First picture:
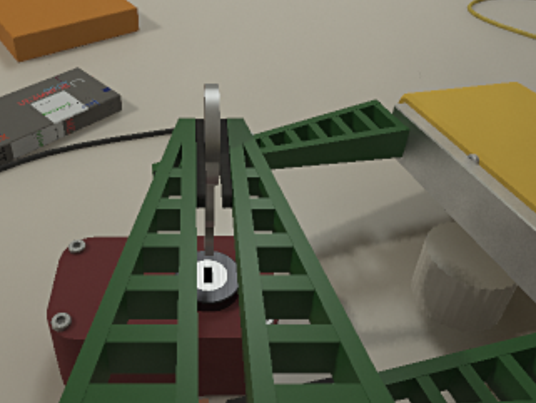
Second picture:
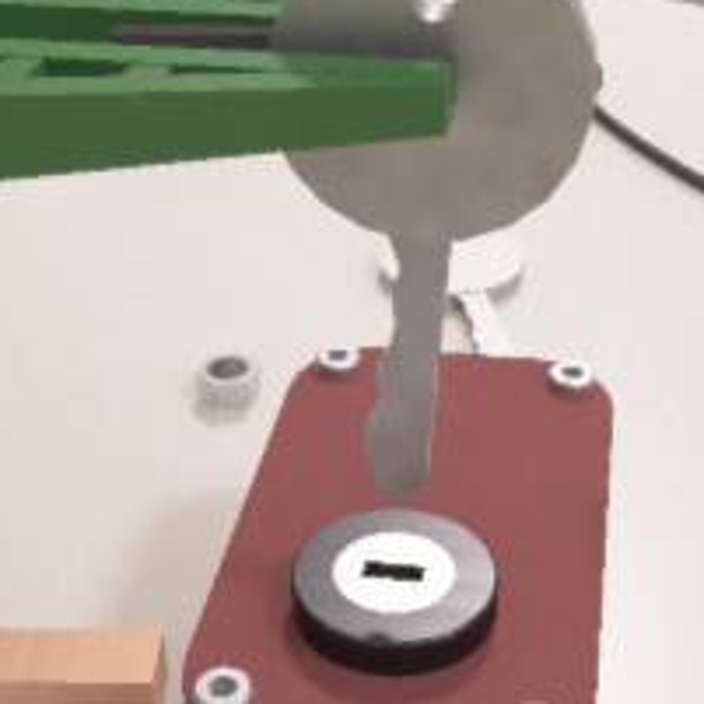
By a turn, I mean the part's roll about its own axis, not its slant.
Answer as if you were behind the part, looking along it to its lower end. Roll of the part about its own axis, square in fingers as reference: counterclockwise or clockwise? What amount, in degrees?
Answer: 0.0°
